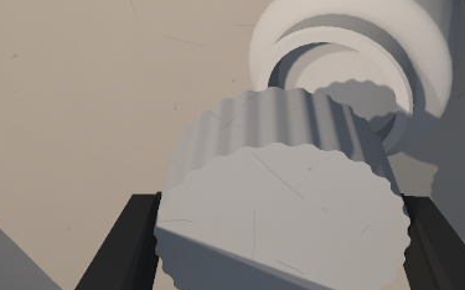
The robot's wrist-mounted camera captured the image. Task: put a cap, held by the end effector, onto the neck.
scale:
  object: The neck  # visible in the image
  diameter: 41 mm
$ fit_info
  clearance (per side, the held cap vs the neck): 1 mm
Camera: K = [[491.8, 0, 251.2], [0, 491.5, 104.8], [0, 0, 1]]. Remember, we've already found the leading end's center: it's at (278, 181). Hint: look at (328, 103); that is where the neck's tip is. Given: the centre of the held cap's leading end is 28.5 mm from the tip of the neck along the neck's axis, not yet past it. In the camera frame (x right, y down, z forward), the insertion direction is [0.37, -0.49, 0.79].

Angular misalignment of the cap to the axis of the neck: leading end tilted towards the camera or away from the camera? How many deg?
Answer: away, 7°
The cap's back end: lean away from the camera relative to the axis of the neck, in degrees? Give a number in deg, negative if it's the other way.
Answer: -7
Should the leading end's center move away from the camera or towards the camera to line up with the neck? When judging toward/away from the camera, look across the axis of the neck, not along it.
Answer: towards
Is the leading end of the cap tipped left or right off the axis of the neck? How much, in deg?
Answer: left, 20°
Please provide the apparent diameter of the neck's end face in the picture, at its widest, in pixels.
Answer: 156 px
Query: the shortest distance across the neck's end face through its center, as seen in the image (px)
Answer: 130 px
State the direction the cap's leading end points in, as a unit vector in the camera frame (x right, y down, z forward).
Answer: [0.01, -0.52, 0.86]
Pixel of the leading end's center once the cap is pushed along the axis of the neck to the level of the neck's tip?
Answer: (313, 115)
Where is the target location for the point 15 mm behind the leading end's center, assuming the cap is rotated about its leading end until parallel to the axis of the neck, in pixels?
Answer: (252, 228)
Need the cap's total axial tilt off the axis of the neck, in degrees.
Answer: 21°
